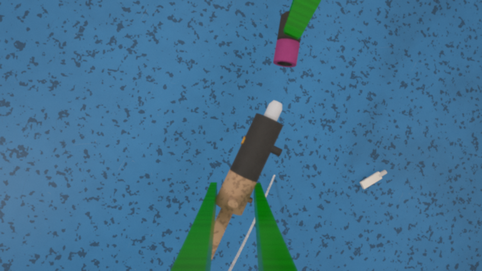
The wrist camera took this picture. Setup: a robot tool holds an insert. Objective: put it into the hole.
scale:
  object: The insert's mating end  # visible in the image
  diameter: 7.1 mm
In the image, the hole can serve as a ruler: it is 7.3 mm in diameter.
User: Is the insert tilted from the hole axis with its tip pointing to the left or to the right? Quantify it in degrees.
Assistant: 16 deg right
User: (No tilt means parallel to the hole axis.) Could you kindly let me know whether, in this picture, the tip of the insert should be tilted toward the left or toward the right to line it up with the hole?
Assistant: The tip should be tilted toward the left.
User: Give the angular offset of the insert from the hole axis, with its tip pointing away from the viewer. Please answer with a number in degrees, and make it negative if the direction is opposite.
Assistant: 2
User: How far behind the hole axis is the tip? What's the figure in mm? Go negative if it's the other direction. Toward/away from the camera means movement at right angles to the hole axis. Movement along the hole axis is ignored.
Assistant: 1.9
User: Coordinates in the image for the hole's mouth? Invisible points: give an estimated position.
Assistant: (284, 64)
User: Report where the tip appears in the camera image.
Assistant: (277, 102)
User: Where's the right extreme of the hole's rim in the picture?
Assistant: (292, 65)
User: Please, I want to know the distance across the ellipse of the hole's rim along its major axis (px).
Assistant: 15
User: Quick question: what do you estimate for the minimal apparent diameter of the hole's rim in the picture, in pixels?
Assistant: 4
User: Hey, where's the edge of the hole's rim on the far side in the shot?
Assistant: (284, 65)
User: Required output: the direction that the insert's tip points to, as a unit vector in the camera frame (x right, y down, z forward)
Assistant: [0.43, -0.91, 0.01]
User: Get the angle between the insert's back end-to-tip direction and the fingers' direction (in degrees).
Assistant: 66
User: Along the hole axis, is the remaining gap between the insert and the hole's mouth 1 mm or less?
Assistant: No
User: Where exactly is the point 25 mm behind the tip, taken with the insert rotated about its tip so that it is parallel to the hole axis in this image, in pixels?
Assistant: (269, 152)
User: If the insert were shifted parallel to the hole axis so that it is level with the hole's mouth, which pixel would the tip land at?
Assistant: (283, 64)
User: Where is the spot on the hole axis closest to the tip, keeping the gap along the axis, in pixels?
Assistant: (278, 101)
